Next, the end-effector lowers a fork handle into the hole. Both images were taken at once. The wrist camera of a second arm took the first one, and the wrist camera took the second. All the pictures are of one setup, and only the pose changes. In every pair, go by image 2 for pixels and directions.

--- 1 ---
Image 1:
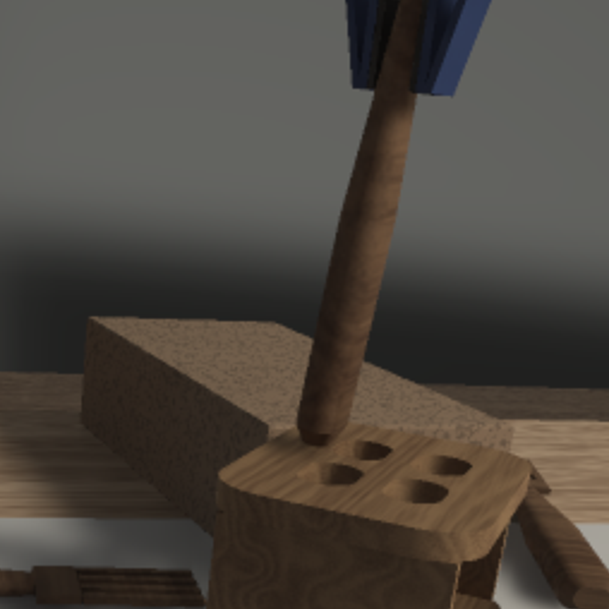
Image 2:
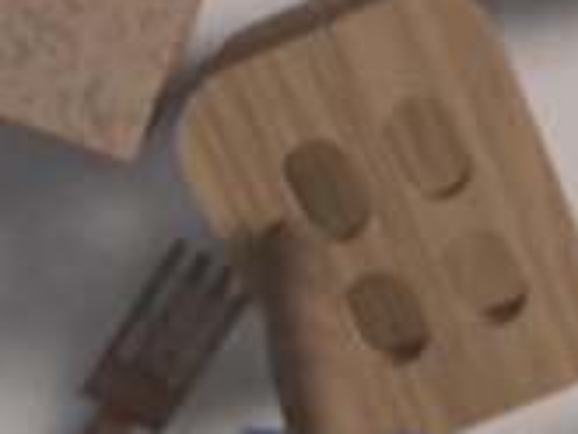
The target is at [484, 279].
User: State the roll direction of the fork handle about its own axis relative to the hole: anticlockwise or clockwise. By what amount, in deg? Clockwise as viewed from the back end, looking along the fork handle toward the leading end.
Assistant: 0.0°
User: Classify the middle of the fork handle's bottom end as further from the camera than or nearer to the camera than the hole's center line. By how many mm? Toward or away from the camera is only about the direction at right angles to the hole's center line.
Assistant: 7.4 mm nearer
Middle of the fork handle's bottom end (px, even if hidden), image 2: [295, 253]

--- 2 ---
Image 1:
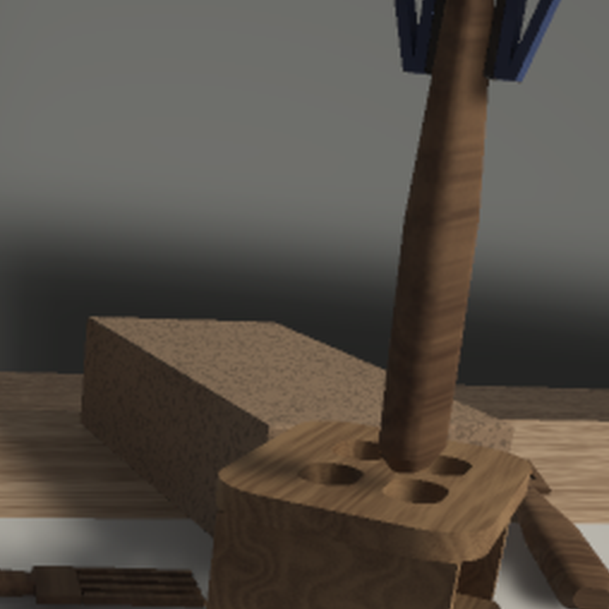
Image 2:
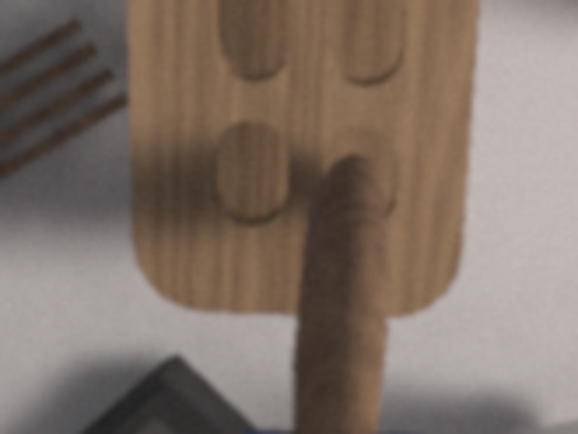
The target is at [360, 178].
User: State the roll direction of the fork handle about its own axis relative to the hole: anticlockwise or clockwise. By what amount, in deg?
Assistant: 23.6° clockwise
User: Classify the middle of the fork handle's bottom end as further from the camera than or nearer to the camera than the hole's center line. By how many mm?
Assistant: 0.1 mm further
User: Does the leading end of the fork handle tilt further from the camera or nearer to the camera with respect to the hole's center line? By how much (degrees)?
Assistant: 9.0° nearer
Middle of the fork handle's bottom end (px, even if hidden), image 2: [347, 187]

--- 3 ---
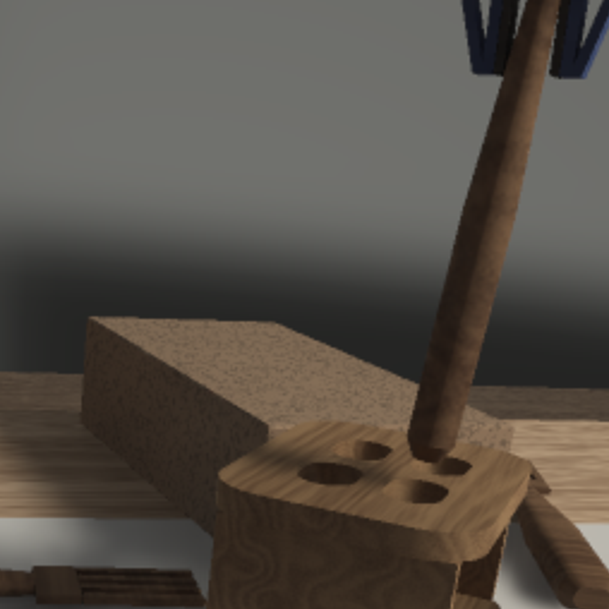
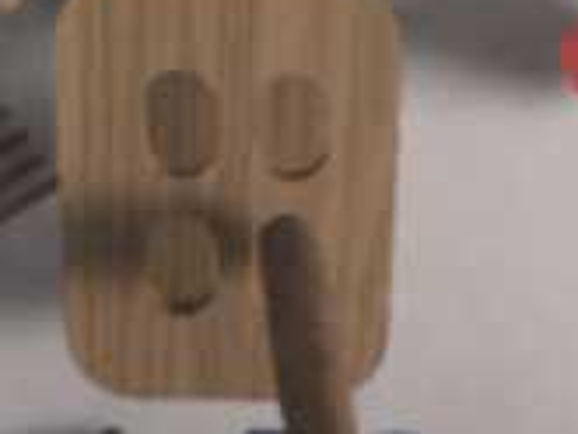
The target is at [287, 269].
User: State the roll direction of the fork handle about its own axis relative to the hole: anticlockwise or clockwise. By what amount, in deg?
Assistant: 8.1° anticlockwise
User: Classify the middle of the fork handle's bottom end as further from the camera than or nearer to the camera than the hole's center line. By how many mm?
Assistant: 5.2 mm nearer
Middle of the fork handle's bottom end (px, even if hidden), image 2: [288, 251]
